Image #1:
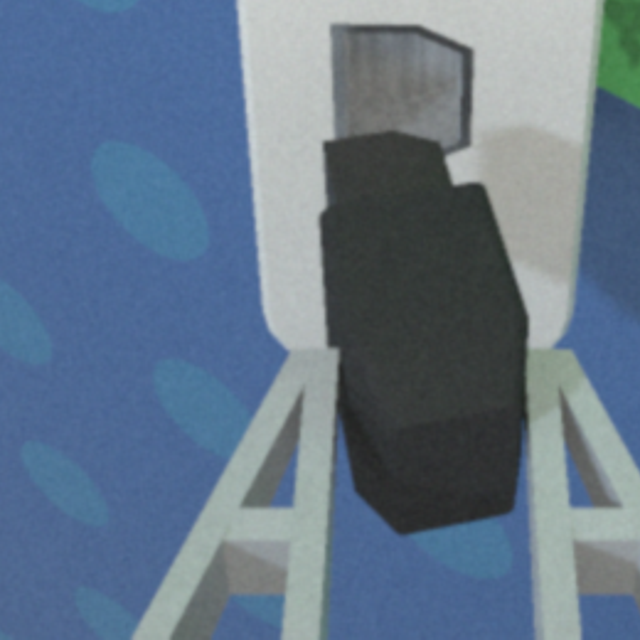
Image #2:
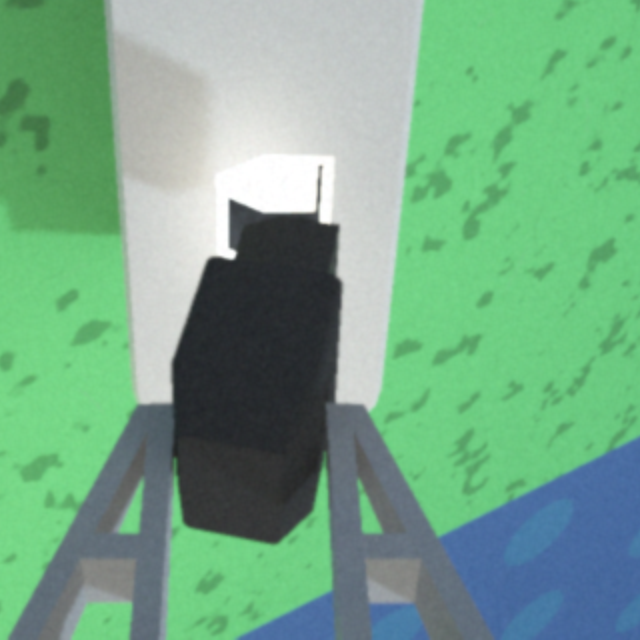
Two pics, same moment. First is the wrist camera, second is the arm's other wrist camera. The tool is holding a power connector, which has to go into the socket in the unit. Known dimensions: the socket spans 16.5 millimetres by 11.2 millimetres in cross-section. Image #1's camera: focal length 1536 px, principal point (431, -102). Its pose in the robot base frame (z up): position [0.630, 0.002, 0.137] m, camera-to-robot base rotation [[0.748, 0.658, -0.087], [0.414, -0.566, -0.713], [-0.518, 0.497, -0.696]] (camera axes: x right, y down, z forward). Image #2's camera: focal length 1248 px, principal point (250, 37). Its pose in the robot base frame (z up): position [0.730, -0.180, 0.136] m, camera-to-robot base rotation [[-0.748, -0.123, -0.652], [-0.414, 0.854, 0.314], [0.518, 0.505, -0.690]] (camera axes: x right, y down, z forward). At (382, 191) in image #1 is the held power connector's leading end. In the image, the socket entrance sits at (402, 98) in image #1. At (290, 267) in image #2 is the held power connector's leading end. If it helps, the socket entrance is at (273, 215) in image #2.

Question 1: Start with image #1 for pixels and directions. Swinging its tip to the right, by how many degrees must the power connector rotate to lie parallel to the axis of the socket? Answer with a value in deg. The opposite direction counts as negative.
12

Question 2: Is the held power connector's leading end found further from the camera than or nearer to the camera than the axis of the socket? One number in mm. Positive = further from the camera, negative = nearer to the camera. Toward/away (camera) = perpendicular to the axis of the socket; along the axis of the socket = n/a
2.0

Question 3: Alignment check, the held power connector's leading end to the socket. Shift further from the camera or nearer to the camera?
nearer
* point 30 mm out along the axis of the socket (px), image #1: (397, 354)
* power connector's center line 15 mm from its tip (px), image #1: (416, 322)
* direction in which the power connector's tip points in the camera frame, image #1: [-0.21, -0.58, 0.79]
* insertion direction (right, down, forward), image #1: [0.00, -0.59, 0.81]
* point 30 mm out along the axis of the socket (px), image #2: (278, 424)
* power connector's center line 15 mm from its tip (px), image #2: (262, 371)
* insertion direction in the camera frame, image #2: [0.00, -0.59, 0.81]
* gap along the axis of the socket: 10.4 mm
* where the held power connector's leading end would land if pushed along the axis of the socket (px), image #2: (288, 203)
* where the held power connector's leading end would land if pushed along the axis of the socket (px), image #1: (385, 112)
